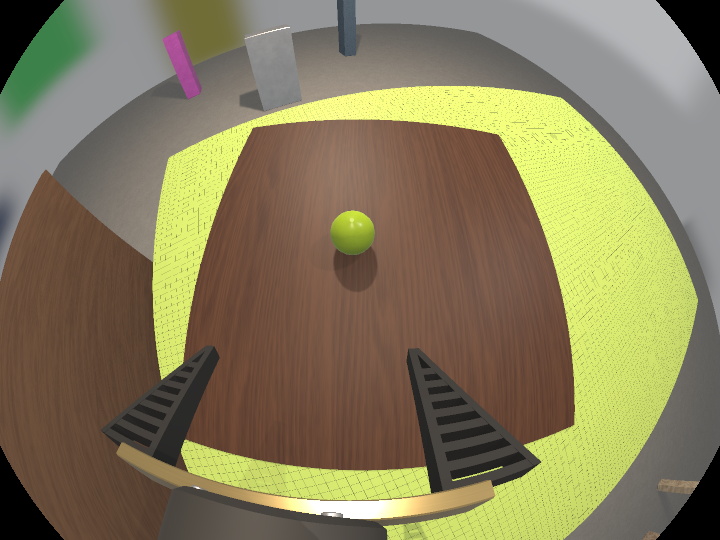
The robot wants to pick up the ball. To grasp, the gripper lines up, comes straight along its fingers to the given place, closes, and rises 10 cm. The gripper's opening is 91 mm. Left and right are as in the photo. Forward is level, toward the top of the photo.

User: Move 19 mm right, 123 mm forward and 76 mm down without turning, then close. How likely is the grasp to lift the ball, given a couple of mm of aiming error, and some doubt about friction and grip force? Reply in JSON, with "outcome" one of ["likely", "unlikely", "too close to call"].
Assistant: {"outcome": "too close to call"}
